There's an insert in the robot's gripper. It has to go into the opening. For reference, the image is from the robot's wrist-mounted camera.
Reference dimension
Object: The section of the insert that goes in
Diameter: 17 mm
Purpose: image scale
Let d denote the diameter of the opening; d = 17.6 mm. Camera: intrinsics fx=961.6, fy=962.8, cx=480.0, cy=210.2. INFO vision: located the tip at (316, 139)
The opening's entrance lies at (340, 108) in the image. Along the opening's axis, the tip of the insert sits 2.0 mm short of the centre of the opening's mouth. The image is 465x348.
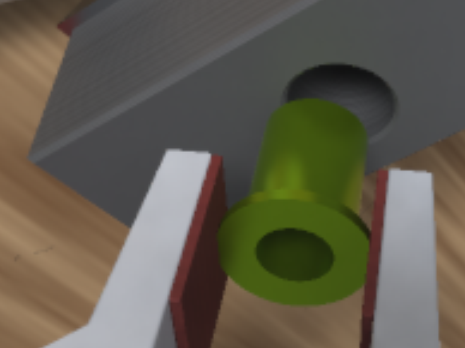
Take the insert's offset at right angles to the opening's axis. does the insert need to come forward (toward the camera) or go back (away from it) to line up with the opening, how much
forward, 6 mm
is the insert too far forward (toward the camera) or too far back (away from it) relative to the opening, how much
too far back, 6 mm
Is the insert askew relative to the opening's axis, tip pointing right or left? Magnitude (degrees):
right, 3 degrees
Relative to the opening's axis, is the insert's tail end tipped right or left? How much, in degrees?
left, 3 degrees
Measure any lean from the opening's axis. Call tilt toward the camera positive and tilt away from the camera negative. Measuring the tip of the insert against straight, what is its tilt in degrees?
-5°
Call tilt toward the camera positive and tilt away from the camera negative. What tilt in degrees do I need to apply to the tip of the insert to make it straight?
+5°
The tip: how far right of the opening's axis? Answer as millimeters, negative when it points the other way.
-3
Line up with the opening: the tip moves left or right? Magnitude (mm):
right, 3 mm
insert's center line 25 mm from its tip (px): (296, 249)
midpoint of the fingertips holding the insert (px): (301, 216)
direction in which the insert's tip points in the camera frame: [0.00, -0.70, 0.71]
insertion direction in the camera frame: [-0.04, -0.77, 0.64]
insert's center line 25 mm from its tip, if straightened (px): (304, 260)
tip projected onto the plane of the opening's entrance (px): (317, 130)
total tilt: 6 degrees
